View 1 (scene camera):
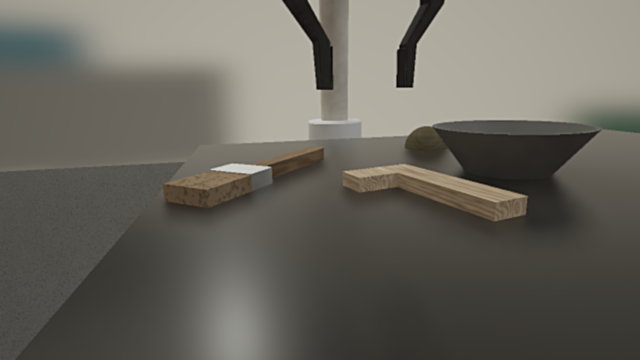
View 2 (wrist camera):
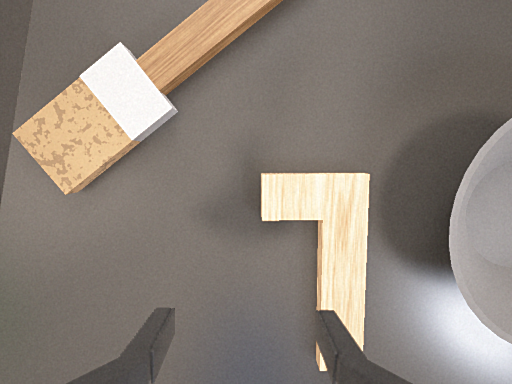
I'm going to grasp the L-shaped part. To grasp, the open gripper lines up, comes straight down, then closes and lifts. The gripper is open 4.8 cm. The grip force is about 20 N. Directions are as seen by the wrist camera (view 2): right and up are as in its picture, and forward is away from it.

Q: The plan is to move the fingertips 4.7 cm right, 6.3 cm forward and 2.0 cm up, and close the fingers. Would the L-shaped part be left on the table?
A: No

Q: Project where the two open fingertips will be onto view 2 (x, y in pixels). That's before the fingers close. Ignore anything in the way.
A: [291, 236] and [378, 238]

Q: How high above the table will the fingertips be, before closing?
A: 0.7 cm

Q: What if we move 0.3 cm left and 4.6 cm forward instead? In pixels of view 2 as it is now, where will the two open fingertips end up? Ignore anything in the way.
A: [193, 281] and [291, 282]

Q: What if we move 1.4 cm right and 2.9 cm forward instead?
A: [225, 293] and [335, 294]

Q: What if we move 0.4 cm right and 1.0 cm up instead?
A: [186, 292] and [326, 294]

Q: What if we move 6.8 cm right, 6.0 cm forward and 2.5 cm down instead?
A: [331, 319] and [419, 320]

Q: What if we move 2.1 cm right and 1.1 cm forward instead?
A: [238, 308] and [364, 310]

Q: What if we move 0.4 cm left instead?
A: [163, 320] and [303, 322]

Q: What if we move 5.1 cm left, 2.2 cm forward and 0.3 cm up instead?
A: [67, 290] and [183, 291]

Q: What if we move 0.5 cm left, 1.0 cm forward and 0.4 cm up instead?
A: [168, 297] and [295, 299]
